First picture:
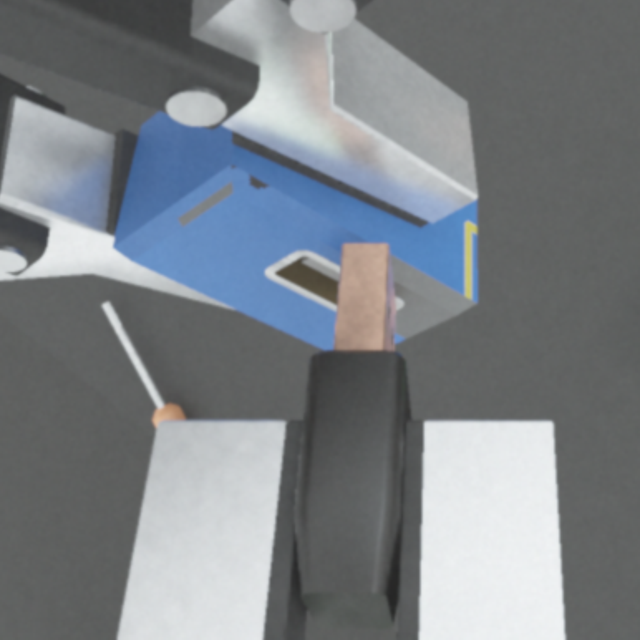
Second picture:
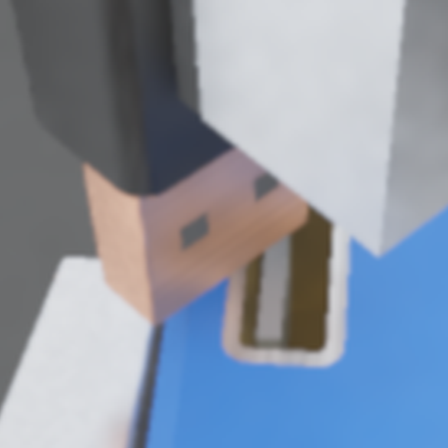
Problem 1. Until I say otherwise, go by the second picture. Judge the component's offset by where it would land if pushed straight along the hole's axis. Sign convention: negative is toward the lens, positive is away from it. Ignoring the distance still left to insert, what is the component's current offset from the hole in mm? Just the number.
1
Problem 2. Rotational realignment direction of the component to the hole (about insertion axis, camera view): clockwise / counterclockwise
counterclockwise
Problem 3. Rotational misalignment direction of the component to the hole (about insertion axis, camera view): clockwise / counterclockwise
clockwise
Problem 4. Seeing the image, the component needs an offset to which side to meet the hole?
The right
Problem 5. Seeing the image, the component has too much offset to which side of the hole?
The left
